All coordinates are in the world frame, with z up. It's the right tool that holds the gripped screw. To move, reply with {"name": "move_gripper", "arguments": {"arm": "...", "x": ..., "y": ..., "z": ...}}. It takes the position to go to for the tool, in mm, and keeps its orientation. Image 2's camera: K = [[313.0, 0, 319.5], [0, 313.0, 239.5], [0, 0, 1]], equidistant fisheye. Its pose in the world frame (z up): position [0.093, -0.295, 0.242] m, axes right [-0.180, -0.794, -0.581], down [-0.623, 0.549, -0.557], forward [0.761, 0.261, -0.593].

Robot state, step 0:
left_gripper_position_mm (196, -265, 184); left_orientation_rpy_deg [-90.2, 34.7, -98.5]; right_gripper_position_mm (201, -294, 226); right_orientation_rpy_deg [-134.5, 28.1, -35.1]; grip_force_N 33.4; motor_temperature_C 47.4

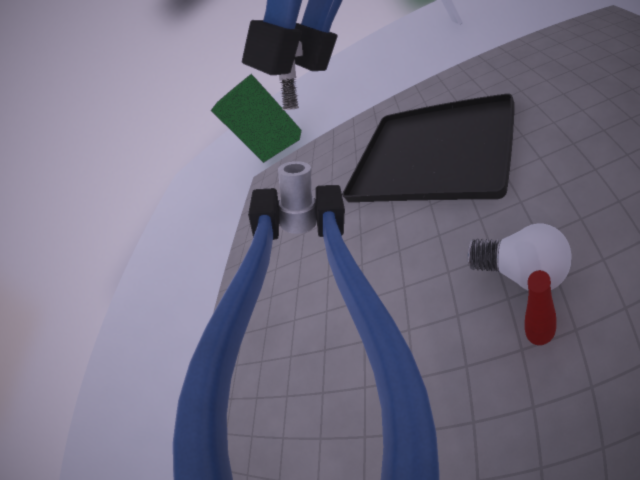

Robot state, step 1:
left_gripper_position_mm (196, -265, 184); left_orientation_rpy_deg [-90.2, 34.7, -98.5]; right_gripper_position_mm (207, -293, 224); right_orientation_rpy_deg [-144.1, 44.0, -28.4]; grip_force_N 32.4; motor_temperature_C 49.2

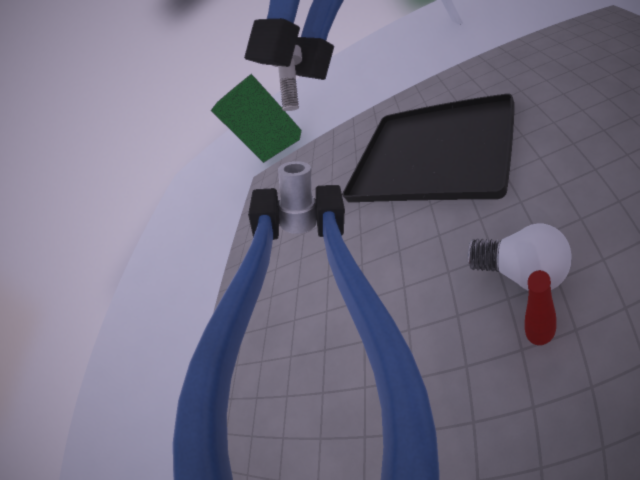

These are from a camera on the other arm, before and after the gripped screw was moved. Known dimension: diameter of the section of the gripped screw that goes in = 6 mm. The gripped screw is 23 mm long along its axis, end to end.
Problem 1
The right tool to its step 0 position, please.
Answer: {"name": "move_gripper", "arguments": {"arm": "right", "x": 201, "y": -294, "z": 226}}
